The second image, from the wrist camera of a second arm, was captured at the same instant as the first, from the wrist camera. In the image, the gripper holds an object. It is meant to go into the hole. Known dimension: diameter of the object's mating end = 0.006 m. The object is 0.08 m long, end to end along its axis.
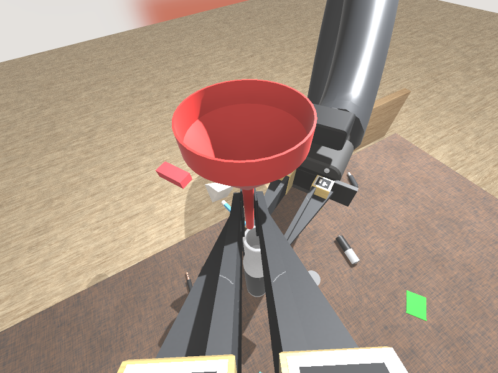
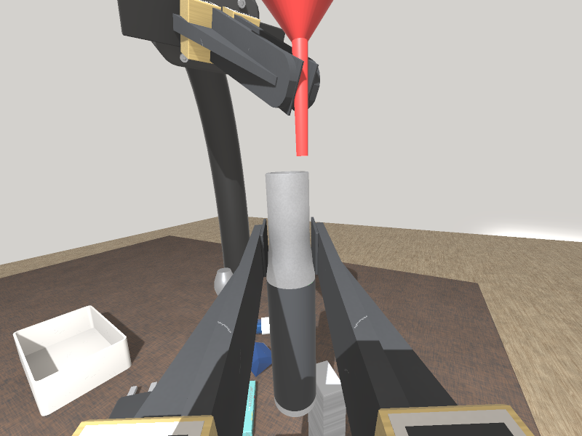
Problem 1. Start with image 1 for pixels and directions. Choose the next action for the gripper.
Move the object 4.5 mm right and 5.2 mm toward the camera. Then slide it straight in.
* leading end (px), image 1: (250, 225)
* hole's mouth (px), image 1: (257, 237)
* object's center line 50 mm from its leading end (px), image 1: (247, 172)
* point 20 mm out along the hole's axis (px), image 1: (257, 222)
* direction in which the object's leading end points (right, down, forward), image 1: [0.04, 0.61, 0.79]
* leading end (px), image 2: (302, 155)
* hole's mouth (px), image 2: (287, 172)
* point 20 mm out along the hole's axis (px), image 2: (285, 122)
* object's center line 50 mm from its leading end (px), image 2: (299, 12)
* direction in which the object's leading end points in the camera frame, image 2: [0.03, 0.97, 0.26]
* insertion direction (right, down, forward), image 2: [0.03, 0.97, 0.26]
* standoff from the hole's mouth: 6.6 mm
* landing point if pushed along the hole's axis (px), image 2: (302, 172)
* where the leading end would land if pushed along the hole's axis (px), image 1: (250, 230)

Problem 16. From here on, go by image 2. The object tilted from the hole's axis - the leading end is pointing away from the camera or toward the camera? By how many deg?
0°

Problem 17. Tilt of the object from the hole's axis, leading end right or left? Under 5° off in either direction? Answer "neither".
neither
